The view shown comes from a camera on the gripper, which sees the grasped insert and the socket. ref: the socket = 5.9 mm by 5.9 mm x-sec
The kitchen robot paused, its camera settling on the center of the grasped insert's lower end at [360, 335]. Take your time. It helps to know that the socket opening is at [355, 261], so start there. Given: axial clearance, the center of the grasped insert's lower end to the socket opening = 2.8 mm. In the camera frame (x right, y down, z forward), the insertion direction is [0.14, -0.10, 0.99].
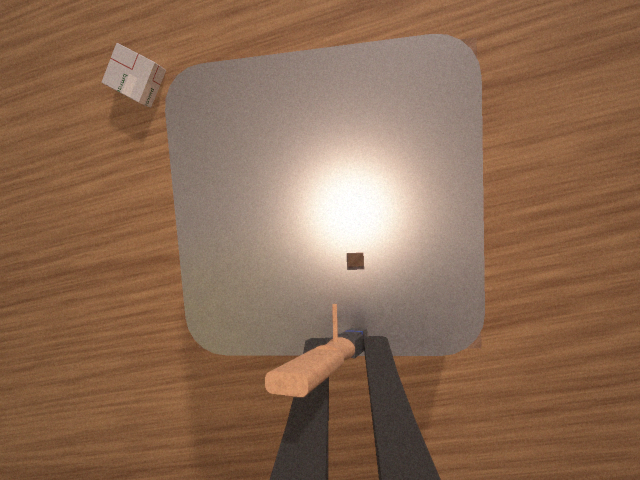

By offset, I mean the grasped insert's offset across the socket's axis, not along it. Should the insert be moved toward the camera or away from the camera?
toward the camera
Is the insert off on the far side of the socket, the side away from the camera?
Yes
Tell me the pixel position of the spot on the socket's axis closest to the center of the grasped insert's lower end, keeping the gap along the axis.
[355, 262]
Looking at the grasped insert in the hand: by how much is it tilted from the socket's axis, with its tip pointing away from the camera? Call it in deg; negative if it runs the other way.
10.4
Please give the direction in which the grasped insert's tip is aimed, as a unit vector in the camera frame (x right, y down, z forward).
[0.36, 0.10, 0.93]
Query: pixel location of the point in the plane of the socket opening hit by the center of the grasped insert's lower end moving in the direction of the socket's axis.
[360, 332]
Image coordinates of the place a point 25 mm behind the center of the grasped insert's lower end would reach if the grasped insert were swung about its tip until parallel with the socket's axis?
[359, 370]
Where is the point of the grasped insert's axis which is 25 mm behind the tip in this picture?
[337, 350]
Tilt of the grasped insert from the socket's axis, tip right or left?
Right
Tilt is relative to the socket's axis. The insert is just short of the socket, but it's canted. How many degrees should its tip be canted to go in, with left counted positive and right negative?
+14.5°
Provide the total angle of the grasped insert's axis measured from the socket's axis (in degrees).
17.8
